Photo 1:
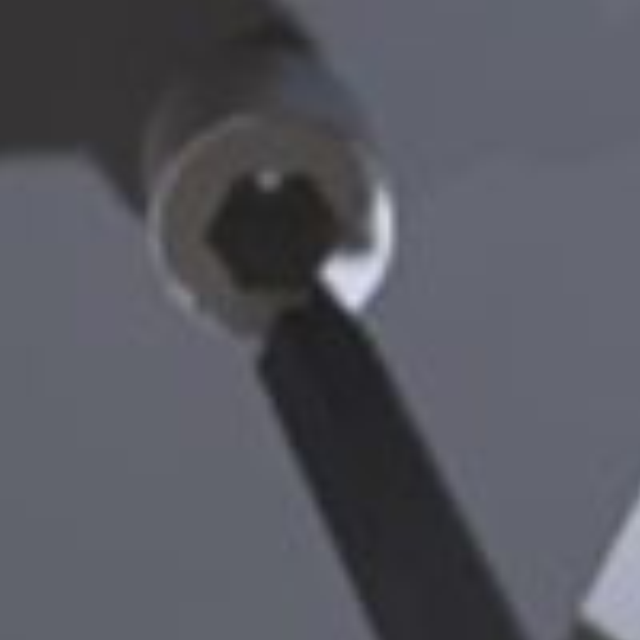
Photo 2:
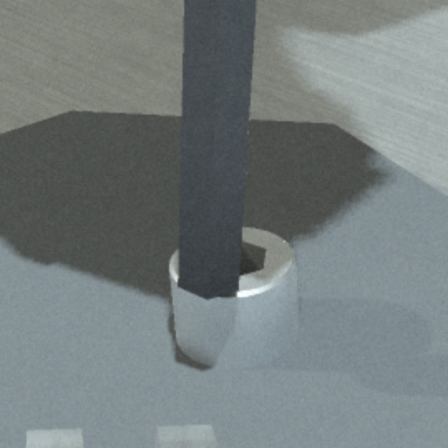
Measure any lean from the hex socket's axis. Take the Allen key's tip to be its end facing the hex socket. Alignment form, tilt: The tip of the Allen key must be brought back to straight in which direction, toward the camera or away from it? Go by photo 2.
The tip must be brought back 5° toward the camera.

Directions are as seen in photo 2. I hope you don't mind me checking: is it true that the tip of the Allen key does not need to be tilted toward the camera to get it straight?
No

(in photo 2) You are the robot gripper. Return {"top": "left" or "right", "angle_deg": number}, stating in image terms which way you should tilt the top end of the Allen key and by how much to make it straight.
{"top": "left", "angle_deg": 5}

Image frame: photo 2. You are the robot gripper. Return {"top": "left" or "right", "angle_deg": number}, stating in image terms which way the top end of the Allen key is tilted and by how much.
{"top": "right", "angle_deg": 5}

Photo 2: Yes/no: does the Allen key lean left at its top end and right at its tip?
no

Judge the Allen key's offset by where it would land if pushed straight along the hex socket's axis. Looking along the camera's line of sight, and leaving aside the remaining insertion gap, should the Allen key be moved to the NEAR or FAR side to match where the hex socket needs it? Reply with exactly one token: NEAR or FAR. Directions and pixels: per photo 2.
FAR

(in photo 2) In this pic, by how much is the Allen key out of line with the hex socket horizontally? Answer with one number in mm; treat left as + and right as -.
+2.8 mm
